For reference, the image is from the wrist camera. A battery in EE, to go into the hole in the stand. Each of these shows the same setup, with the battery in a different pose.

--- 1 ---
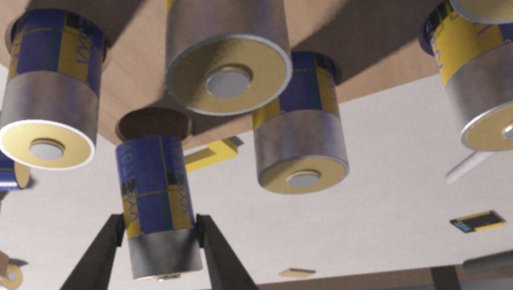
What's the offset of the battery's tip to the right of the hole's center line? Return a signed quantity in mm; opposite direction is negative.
-2.7
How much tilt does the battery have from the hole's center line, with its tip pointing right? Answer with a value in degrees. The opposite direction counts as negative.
-10
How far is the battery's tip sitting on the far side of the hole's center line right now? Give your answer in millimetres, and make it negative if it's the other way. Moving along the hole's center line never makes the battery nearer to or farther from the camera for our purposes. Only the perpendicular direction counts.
2.7
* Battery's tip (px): (148, 146)

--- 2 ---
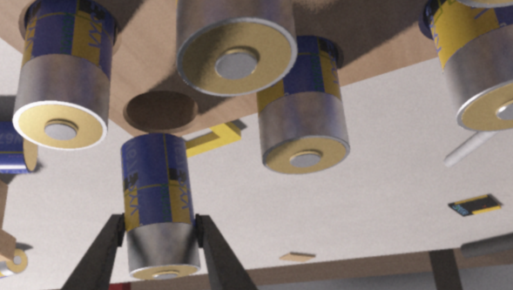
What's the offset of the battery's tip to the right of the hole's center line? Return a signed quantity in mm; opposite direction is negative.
-3.5
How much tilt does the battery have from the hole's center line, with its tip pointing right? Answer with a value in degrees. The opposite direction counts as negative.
-6
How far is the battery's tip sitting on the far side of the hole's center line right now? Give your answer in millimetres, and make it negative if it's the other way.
5.0
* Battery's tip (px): (152, 148)

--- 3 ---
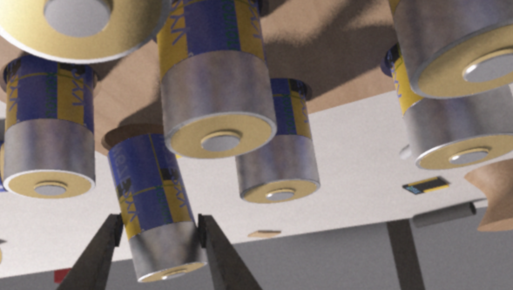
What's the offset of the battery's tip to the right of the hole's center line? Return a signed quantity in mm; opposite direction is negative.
-0.3
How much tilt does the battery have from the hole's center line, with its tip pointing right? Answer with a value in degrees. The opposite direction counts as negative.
-11
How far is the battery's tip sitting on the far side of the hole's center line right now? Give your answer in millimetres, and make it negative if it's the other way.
-5.1
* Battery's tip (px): (139, 148)

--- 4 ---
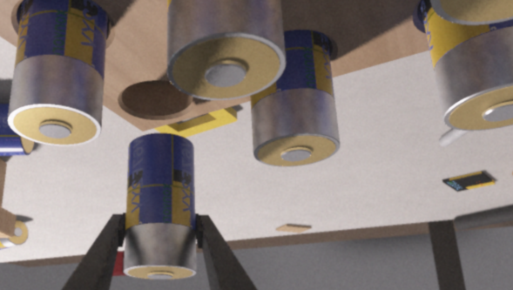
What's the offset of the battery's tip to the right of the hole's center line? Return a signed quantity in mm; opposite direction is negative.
1.8
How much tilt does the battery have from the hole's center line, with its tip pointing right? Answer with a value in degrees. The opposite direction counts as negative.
0
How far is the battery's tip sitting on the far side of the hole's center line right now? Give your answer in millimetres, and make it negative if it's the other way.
4.7
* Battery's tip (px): (161, 147)
